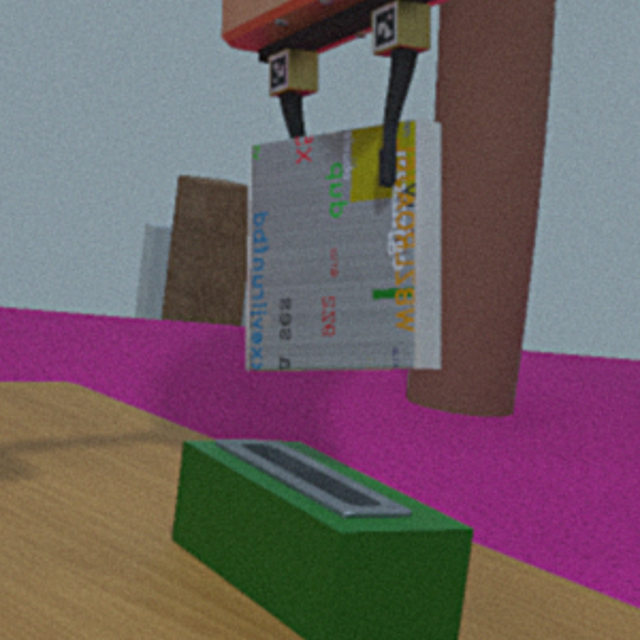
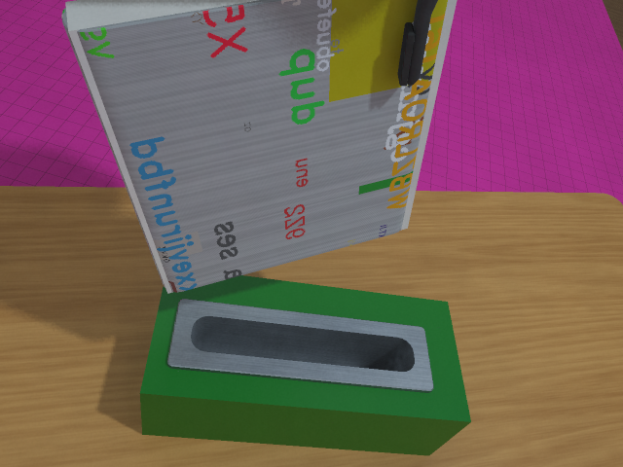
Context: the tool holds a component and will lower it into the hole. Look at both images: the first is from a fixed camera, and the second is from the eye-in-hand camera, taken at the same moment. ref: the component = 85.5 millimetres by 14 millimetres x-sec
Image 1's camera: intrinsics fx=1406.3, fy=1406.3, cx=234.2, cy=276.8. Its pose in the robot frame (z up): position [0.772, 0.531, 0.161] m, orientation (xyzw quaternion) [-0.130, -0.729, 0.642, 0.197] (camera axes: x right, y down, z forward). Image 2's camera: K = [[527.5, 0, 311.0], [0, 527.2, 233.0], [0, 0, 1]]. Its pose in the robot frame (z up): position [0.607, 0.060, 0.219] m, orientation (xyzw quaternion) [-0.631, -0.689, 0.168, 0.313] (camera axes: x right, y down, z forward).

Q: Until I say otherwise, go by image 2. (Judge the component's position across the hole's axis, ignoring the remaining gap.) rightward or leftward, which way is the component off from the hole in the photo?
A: leftward
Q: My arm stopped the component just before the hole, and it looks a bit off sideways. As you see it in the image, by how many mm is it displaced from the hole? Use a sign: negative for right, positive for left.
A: +19.1 mm
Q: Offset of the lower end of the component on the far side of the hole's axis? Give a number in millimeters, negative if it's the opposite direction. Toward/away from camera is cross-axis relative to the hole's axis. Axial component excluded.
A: 11.9
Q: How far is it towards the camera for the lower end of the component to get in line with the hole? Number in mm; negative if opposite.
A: 11.9
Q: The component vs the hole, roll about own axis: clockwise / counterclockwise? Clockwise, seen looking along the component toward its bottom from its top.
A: Counterclockwise
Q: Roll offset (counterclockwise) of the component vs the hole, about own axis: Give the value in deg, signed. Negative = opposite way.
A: 18.9
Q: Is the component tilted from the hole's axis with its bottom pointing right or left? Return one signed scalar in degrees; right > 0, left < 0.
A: 12.1
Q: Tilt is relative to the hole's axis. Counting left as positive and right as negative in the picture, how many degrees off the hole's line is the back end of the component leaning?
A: 12.1°
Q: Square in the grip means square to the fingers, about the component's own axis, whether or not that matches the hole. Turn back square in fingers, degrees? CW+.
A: +18.9°
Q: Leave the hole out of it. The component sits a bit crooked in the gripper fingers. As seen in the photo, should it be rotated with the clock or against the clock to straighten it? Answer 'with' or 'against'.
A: with
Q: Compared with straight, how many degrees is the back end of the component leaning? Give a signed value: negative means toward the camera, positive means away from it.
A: -3.8°
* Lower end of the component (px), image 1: [337, 369]
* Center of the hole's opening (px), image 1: [306, 472]
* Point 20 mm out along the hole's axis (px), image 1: [313, 419]
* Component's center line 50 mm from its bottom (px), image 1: [338, 238]
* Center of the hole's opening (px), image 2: [306, 344]
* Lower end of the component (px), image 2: [286, 246]
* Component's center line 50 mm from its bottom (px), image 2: [280, 131]
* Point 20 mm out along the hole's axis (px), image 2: [319, 317]
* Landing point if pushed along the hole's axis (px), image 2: [269, 301]
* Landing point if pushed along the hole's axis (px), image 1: [325, 462]
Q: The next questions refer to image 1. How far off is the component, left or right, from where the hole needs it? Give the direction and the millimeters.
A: 6.3 mm right
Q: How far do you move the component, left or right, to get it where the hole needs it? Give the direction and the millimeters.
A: 6.3 mm left
